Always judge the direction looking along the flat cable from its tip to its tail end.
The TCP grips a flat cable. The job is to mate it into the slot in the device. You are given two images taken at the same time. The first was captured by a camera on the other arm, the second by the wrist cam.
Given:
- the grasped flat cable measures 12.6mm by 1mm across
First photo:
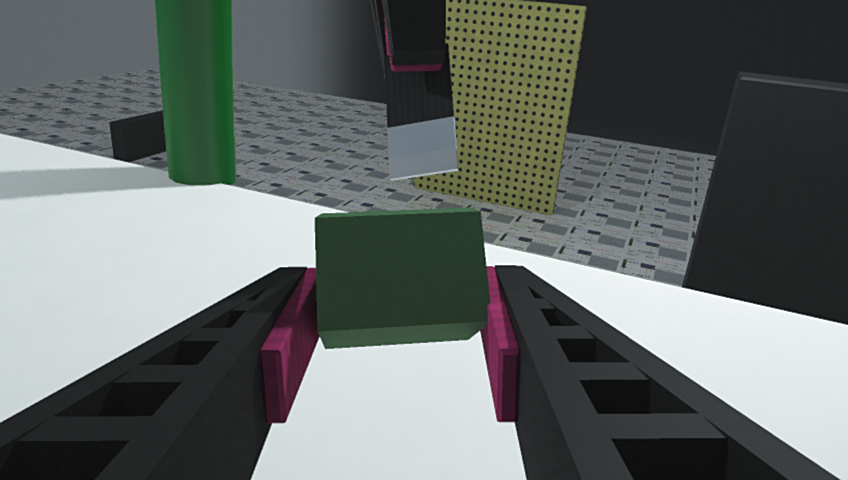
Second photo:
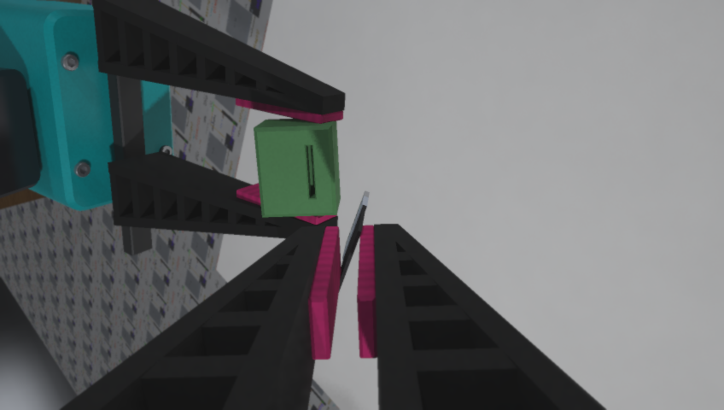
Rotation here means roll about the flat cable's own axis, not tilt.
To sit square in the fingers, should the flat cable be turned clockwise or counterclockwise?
clockwise
